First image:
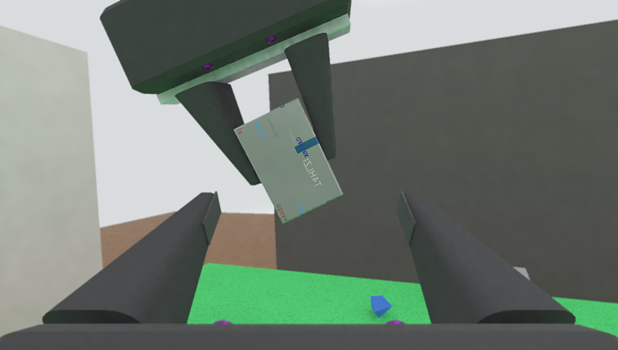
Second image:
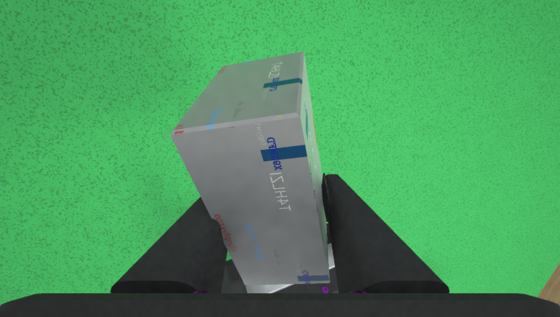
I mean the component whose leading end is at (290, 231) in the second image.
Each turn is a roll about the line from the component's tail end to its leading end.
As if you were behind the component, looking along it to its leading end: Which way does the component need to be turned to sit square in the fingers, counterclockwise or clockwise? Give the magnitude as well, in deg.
5 degrees counterclockwise

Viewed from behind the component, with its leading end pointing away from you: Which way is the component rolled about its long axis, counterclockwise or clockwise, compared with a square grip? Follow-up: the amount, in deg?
5 degrees clockwise

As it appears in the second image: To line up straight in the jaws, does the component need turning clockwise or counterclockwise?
counterclockwise
